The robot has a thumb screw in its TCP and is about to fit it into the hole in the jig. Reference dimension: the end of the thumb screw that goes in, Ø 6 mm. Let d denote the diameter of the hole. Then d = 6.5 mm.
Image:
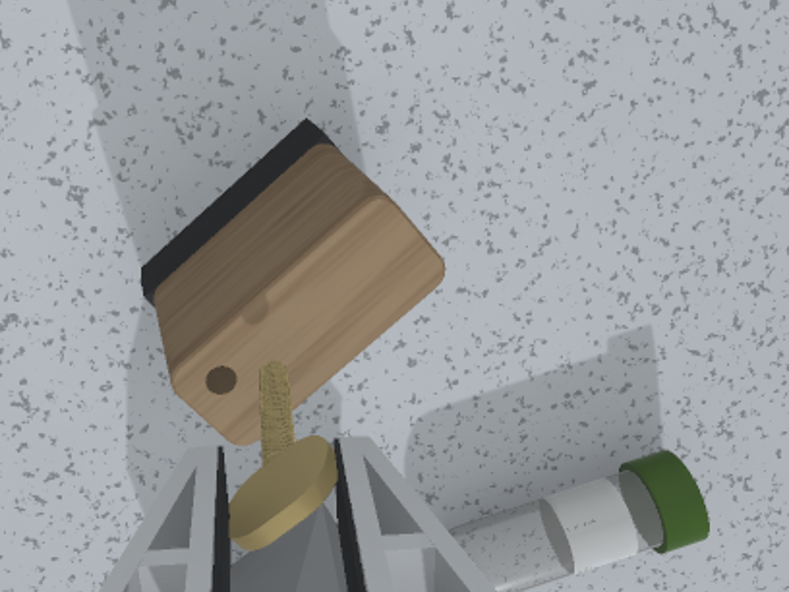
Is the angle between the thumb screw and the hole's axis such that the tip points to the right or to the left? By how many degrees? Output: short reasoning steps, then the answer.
Tip at (273, 373)
30 mm back along its center line: (279, 457)
If it were straight, that would be at (308, 453)
The difference has a component of 28.4 px to the left
At about 5.93 px/mm, that's 28.4 / 5.93 = 4.8 mm
Its back end leans asin(4.8 / 30) = 9° that way, so its tip points to the right
So: 9 degrees right

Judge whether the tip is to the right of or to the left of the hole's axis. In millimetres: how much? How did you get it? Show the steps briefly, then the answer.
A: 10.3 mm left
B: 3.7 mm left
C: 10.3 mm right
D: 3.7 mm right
Tip at (273, 373), hole at (221, 380)
Gap along the axis ≈ 7.0 mm
Pushed straight in, it lands at (267, 358)
Its miss has a component of 50.6 px to the right
Scale that way ≈ 4.89 px/mm
Offset = 50.6 / 4.89 = 10.3 mm
So: C

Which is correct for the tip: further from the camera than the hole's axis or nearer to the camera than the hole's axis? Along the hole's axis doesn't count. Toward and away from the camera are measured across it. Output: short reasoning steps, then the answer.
Tip at (273, 373), hole at (221, 380)
Gap along the axis ≈ 7.0 mm
Pushed straight in, it lands at (267, 358)
Its miss has a component of 4.6 px nearer to the camera
Scale that way ≈ 4.32 px/mm
Offset = 4.6 / 4.32 = 1.1 mm
So: Nearer

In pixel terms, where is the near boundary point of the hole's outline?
(216, 367)

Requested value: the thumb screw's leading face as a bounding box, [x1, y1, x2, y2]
[259, 360, 288, 386]

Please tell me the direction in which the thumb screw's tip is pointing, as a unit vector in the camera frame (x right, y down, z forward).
[-0.02, -0.41, 0.91]

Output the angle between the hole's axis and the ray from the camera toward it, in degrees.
28

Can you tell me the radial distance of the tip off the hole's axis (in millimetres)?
10.4
